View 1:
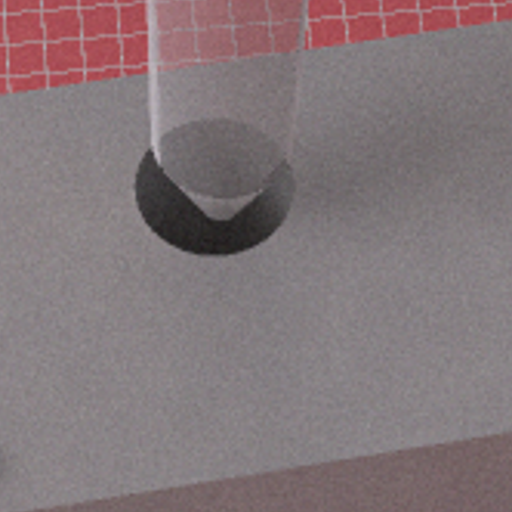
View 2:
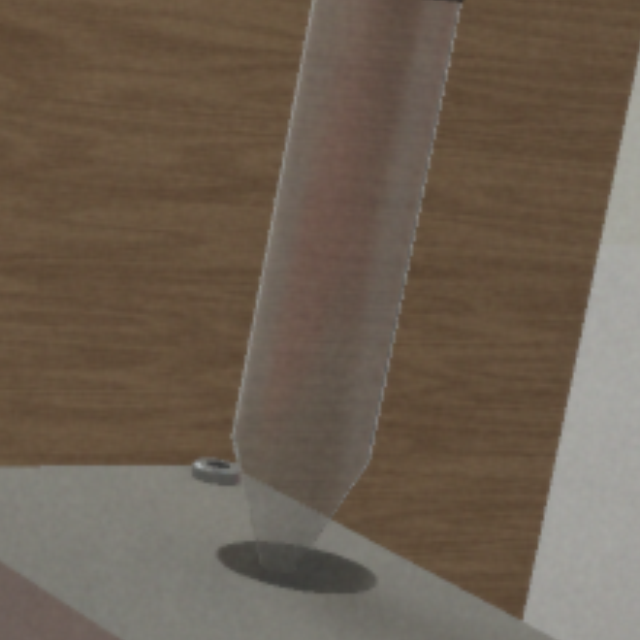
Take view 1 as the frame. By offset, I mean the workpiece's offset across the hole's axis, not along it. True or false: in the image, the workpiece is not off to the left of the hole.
True
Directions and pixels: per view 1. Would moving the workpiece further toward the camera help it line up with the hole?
No
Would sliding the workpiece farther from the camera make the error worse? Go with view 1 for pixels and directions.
No
